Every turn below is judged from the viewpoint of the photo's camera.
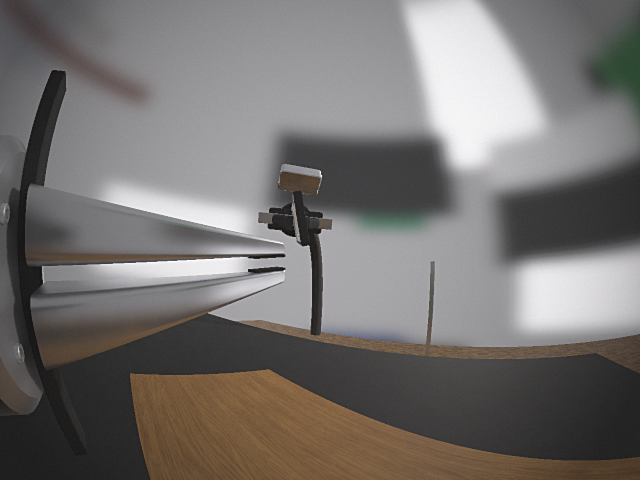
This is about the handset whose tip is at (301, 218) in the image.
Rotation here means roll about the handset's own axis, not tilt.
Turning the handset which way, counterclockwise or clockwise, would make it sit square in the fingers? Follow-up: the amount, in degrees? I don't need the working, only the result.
14.8 degrees clockwise
